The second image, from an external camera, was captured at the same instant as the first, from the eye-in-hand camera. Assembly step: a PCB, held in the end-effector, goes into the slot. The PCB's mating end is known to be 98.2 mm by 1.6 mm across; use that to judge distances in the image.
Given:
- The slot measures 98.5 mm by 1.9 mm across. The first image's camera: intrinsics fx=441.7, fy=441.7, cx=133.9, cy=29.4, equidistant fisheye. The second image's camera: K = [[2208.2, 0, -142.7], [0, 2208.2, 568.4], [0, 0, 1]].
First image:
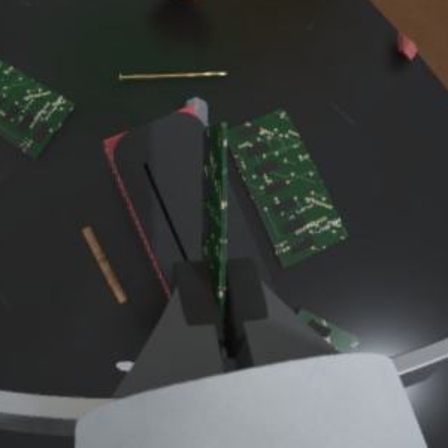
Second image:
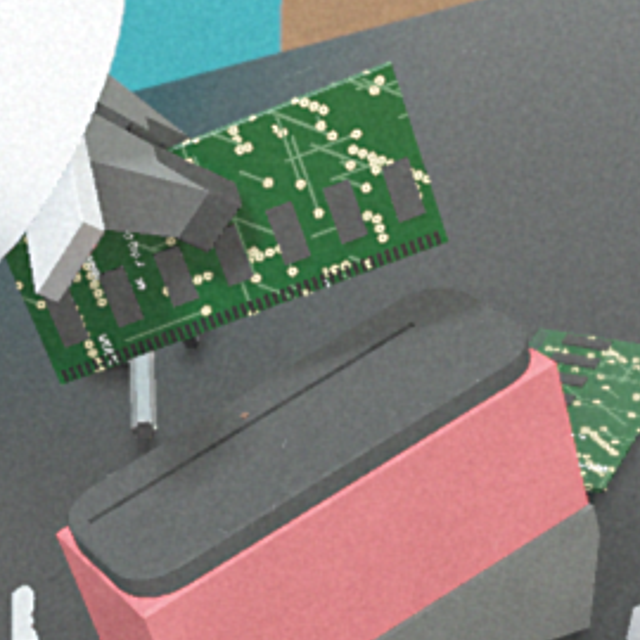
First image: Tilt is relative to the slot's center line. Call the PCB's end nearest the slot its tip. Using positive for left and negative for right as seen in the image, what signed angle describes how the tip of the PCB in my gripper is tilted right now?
-6°
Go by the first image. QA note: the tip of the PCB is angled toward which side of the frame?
Right
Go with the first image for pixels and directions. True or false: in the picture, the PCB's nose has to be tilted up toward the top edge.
False
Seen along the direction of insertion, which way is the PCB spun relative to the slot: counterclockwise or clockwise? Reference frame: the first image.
It's spun clockwise.
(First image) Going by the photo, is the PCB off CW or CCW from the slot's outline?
It's off 23° CW.
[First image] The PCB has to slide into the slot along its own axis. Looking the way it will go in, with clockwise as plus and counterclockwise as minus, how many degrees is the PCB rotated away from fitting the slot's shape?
+23°
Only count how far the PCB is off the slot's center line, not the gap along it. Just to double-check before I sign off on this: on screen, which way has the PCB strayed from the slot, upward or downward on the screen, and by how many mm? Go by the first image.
Upward, 7.6 mm
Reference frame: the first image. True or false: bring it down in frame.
True
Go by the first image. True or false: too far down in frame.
False
